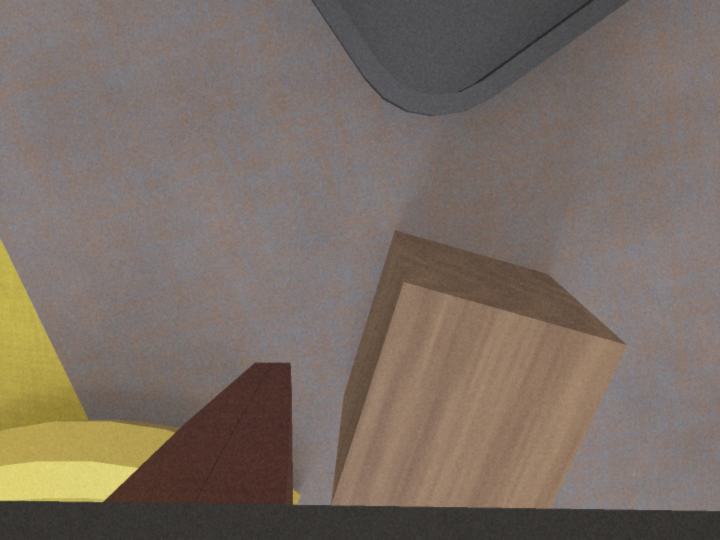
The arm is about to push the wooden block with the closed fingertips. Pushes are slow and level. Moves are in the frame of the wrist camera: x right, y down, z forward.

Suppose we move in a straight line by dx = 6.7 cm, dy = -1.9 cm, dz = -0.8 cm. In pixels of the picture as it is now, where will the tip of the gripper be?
(502, 311)

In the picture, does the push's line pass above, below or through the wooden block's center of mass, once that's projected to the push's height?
Above it

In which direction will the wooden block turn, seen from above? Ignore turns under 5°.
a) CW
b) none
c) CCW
a

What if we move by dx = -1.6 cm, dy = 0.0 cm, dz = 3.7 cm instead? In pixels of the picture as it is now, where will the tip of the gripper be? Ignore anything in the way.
(246, 353)

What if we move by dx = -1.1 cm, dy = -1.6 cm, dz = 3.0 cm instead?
(255, 313)

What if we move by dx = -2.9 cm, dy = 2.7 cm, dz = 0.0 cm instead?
(178, 463)

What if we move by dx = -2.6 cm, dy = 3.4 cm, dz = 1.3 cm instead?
(202, 468)
